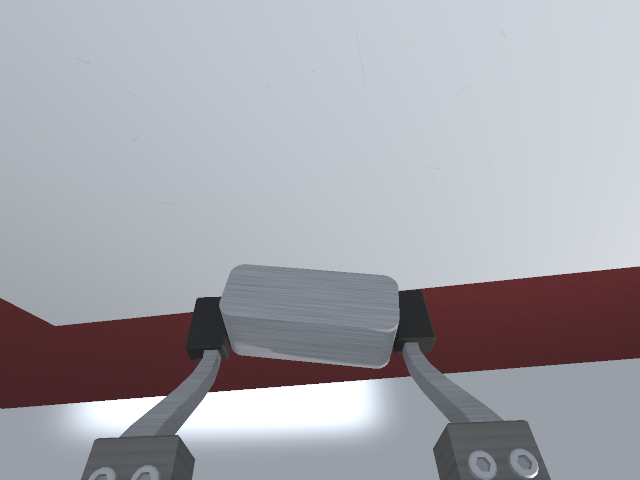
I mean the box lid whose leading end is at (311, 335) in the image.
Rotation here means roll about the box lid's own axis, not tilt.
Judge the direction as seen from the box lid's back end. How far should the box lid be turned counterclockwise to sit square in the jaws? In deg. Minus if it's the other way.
8.4
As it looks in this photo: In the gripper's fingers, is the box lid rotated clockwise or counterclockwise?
Clockwise
